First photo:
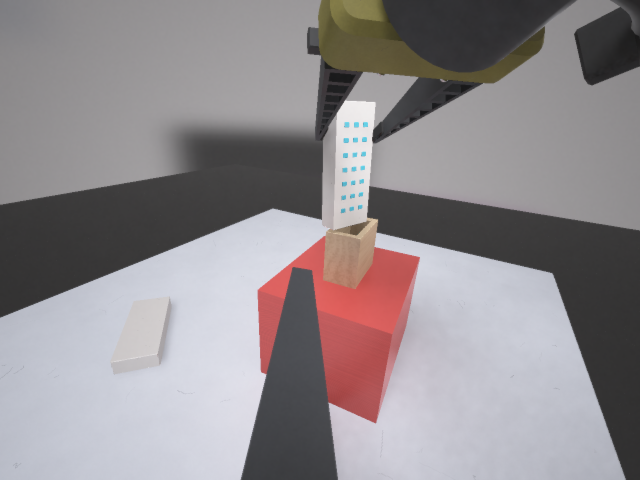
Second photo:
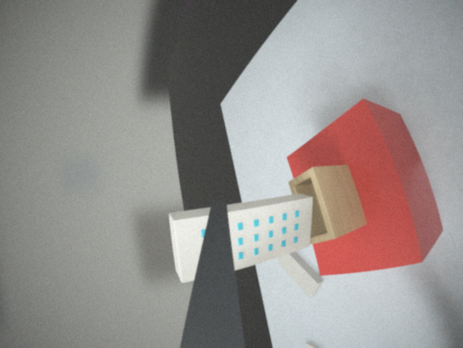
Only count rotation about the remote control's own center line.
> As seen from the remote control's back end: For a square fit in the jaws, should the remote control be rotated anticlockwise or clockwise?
Clockwise

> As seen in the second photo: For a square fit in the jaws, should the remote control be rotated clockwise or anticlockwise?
Clockwise
